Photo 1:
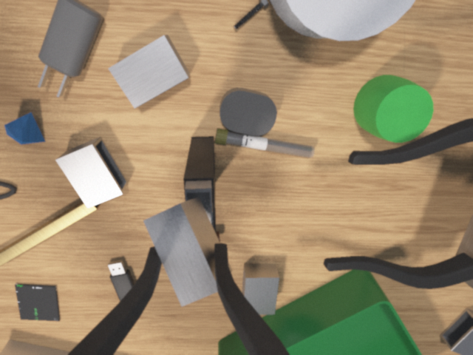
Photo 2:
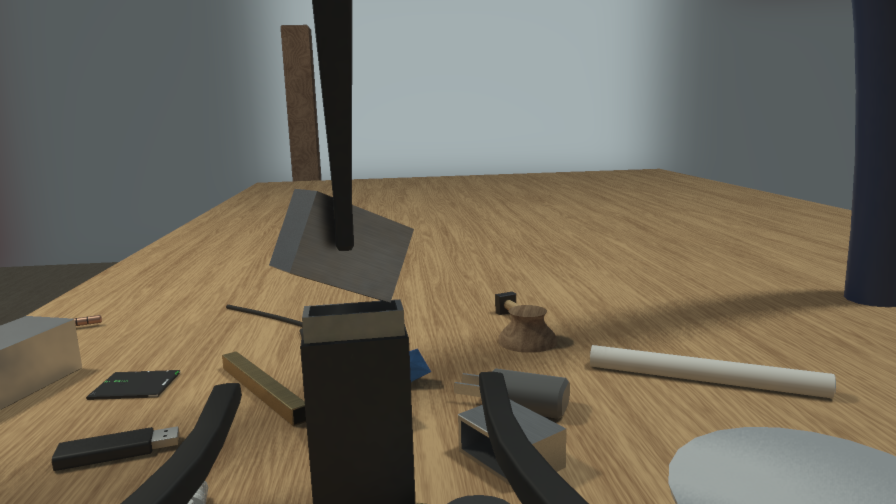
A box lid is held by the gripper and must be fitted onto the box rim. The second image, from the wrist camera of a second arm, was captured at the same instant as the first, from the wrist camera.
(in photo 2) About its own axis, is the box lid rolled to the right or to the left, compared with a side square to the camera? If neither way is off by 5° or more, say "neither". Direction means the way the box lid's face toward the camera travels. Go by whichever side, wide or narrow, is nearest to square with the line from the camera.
Right
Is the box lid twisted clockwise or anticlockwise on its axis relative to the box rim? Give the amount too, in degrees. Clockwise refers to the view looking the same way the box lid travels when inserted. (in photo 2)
Anticlockwise, 26.0°
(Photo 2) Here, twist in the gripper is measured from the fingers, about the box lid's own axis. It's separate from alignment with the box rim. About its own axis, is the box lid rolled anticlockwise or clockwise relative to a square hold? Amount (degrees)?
Anticlockwise, 23.4°
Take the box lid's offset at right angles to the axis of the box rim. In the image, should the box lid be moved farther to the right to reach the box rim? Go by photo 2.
Yes
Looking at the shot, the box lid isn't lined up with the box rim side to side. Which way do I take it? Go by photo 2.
Right
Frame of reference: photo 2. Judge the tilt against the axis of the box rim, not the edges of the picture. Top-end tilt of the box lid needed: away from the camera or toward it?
The top end needs tilting 14.0° toward the camera.
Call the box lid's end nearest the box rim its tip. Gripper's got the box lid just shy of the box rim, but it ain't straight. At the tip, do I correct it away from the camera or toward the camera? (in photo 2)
Away
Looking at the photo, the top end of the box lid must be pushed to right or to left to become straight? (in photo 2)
left
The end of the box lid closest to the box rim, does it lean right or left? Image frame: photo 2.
It leans left.
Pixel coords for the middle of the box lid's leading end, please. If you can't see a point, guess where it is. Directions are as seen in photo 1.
[199, 240]
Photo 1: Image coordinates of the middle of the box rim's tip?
[199, 218]
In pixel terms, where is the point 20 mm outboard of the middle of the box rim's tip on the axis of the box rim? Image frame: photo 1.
[198, 239]
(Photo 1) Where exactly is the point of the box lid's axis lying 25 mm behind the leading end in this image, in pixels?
[184, 252]
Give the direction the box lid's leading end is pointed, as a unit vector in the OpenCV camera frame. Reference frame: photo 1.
[0.18, -0.04, 0.98]
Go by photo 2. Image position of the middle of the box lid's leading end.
[330, 284]
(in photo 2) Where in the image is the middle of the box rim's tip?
[353, 308]
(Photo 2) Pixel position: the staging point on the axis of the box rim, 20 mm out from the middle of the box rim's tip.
[350, 255]
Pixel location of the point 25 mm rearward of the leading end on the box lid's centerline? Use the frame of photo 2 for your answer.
[351, 220]
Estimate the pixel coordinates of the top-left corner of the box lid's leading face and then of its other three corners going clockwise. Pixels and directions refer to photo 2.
[268, 265], [365, 294], [390, 303], [289, 273]
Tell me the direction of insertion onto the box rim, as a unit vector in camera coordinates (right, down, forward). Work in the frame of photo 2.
[0.02, 0.97, 0.22]
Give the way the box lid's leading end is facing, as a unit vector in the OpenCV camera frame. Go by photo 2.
[-0.30, 0.95, -0.08]
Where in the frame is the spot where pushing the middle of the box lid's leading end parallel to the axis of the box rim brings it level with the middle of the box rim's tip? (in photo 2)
[332, 309]
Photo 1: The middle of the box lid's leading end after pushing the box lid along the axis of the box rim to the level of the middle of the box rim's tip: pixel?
[200, 230]
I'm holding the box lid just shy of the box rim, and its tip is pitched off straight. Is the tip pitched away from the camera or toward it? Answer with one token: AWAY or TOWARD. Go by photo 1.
AWAY
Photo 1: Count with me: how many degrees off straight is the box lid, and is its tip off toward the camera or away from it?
20.5 degrees, away from the camera.
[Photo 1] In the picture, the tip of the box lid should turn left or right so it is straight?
left
